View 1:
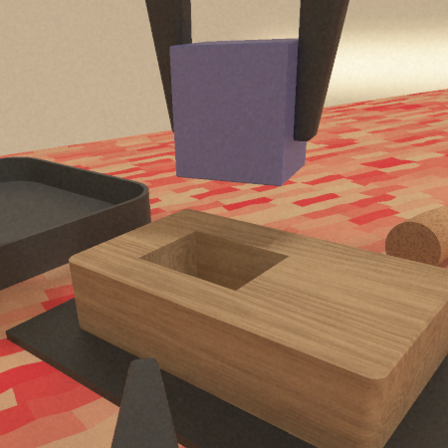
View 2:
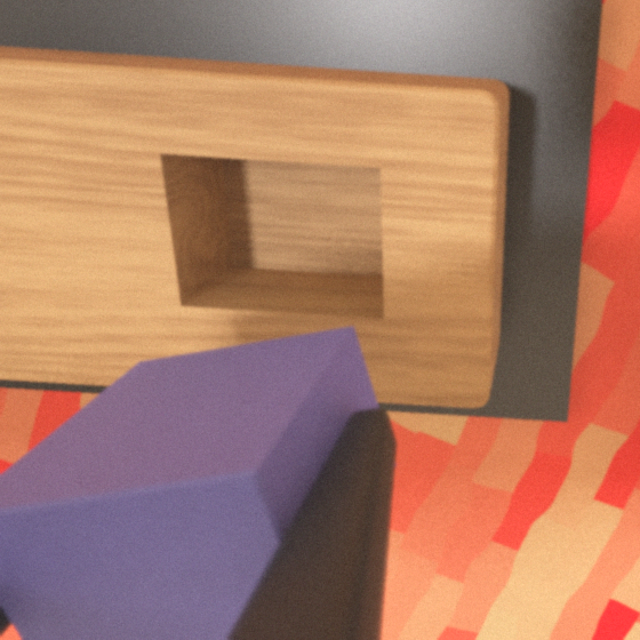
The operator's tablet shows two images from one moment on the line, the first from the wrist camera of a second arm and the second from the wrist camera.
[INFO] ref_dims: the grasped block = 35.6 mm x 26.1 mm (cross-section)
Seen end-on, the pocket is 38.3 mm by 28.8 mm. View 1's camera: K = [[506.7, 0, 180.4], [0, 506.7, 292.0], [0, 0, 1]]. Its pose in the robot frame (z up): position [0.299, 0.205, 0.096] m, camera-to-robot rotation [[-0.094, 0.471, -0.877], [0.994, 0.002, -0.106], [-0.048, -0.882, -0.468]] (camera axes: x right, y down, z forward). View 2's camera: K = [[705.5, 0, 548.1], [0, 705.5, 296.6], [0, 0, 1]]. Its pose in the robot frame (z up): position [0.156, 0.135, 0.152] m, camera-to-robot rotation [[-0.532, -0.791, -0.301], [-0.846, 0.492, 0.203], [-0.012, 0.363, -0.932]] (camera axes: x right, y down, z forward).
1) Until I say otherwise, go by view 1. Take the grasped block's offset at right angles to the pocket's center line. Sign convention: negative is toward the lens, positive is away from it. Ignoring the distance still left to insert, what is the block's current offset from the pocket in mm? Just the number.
22
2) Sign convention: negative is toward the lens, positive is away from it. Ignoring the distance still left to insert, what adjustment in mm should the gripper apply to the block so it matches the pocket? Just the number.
-22
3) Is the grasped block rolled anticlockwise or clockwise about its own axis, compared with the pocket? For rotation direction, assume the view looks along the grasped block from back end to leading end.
anticlockwise
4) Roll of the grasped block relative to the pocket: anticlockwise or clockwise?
anticlockwise
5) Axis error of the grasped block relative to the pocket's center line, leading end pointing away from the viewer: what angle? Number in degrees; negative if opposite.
0
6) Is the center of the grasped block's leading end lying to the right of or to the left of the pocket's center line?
right
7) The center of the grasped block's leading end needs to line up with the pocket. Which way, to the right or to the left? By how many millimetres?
9 mm left
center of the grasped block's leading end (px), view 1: [241, 171]
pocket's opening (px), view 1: [212, 257]
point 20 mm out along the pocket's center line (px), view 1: [211, 195]
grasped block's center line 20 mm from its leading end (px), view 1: [242, 108]
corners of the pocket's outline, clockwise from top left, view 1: [138, 258], [195, 231], [289, 256], [235, 290]
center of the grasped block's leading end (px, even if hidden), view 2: [272, 413]
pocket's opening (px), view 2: [276, 239]
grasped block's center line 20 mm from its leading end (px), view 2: [218, 487]
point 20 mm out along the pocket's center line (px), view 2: [229, 276]
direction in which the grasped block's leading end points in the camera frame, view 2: [0.01, -0.36, 0.93]
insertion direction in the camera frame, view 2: [0.01, -0.36, 0.93]
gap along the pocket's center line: 21 mm
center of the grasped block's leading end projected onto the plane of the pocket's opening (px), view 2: [314, 356]
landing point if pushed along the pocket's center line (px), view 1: [241, 231]
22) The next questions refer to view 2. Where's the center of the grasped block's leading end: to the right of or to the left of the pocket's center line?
right
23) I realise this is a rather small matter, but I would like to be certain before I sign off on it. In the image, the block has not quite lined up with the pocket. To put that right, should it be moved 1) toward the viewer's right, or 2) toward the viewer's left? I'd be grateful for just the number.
2
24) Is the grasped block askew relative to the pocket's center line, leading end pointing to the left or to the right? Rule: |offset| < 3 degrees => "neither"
neither
